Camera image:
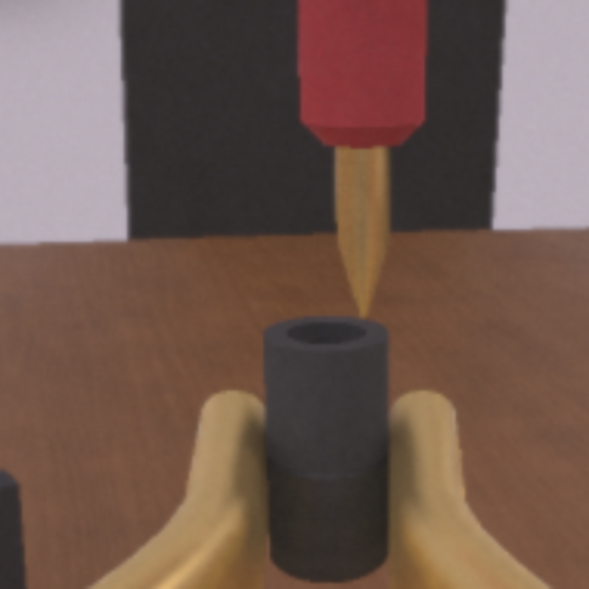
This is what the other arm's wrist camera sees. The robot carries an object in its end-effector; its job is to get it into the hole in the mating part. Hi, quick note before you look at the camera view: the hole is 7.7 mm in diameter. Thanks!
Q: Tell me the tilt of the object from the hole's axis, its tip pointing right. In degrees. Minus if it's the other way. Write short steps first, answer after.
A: Tip at (363, 316)
20 mm back along its center line: (362, 92)
If it were straight, that would be at (362, 92)
The difference has a component of 0.1 px left
At about 11.59 px/mm, that's 0.1 / 11.59 = 0.0 mm
Its tail end leans asin(0.0 / 20) = 0° that way
So: 0
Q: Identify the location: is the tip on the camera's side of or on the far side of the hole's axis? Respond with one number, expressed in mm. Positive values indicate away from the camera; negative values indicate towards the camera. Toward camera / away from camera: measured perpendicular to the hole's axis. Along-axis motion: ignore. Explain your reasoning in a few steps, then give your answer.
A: Tip at (363, 316), hole at (326, 332)
Gap along the axis ≈ 3.0 mm
Pushed straight in, it lands at (363, 347)
Its miss has a component of 15.2 px towards the camera
Scale that way ≈ 3.05 px/mm
Offset = 15.2 / 3.05 = 5.0 mm
So: -5.0
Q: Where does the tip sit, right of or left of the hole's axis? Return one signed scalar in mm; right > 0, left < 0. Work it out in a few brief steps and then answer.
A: Tip at (363, 316), hole at (326, 332)
Gap along the axis ≈ 3.0 mm
Pushed straight in, it lands at (363, 347)
Its miss has a component of 37.4 px right
Scale that way ≈ 10.64 px/mm
Offset = 37.4 / 10.64 = 3.5 mm
So: +3.5
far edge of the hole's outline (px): (326, 321)
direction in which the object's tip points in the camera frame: [0.01, 0.94, 0.35]
